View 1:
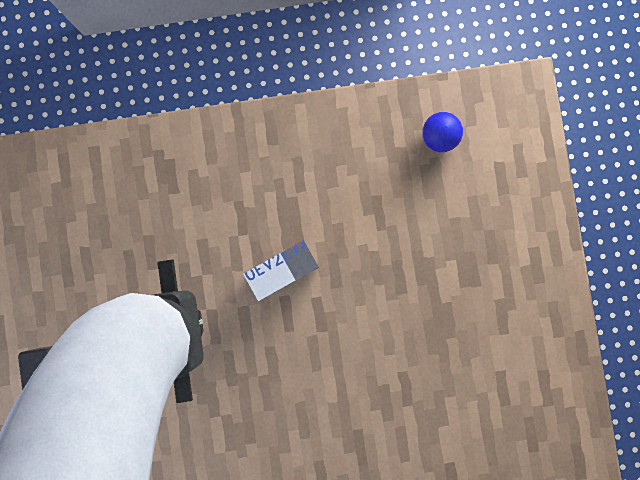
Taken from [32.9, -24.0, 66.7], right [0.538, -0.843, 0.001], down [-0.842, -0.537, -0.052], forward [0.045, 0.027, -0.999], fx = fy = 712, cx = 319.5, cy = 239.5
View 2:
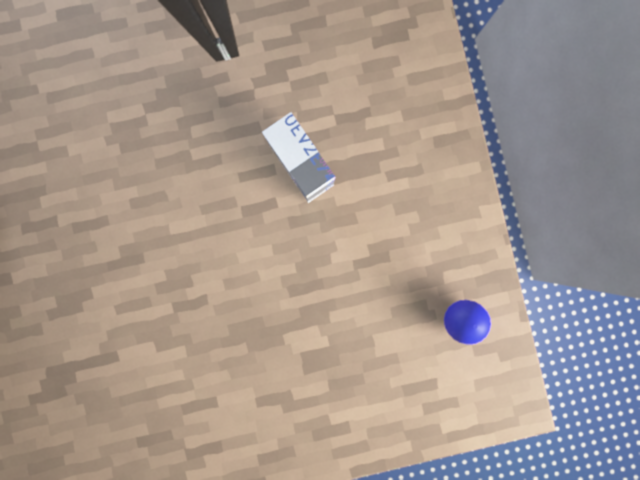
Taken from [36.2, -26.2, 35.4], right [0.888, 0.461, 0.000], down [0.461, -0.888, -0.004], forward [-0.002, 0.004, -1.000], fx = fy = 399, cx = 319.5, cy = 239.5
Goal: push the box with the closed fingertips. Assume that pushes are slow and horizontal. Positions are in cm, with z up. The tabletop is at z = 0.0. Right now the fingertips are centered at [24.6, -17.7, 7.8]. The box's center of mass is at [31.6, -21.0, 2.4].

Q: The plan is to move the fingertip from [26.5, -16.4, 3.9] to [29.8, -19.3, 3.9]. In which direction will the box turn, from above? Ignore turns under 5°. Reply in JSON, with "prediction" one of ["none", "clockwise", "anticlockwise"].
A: {"prediction": "none"}
